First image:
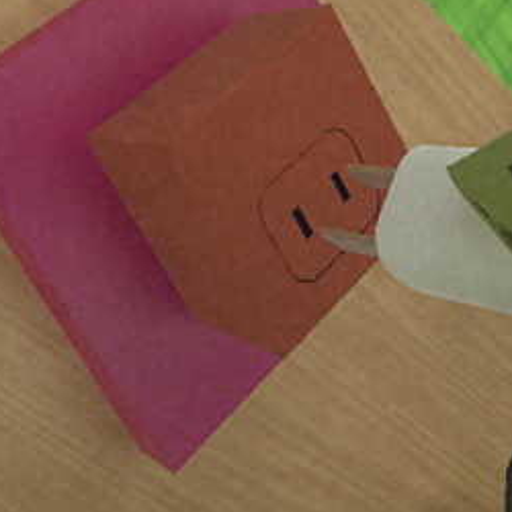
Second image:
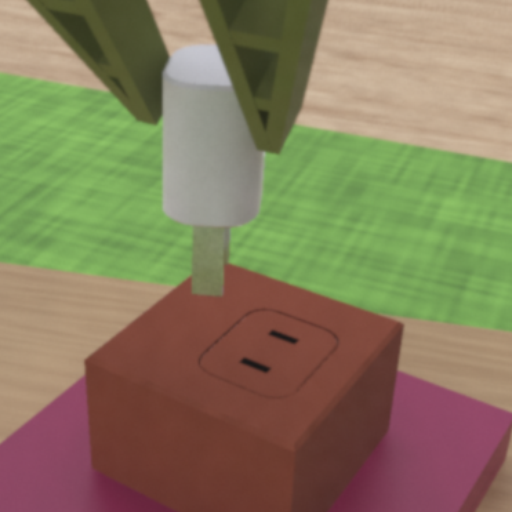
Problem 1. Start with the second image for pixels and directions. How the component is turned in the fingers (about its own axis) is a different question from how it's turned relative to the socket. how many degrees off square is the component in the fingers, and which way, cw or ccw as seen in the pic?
21.9° ccw
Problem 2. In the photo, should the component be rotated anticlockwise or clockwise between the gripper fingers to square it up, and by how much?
It should be rotated 21.9° clockwise between the fingers.
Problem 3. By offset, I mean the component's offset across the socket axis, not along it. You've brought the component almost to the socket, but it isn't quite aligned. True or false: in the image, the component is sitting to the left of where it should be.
True
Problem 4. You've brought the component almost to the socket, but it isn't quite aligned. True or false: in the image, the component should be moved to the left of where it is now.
False
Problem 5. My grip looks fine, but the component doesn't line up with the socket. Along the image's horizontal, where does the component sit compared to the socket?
To the left of it.
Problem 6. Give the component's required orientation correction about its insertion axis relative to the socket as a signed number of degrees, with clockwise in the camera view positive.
26.0°
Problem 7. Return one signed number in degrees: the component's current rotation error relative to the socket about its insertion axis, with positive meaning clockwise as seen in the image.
-26.0
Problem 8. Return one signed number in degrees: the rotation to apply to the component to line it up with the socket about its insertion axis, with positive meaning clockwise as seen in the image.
26.0
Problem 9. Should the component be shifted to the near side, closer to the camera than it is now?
No
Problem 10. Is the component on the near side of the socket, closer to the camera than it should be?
Yes
